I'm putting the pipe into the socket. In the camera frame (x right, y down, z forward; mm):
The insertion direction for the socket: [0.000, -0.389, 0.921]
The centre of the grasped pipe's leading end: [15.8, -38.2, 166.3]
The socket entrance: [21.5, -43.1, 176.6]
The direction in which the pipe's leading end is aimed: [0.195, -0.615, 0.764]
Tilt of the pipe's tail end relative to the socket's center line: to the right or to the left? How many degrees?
left, 11.2°
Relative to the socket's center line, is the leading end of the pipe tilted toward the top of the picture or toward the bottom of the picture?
up
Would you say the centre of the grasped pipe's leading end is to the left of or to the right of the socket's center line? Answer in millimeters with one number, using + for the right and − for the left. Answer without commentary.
-6
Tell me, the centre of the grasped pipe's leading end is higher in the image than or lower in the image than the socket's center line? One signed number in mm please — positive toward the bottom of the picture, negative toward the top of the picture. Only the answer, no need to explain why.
+1
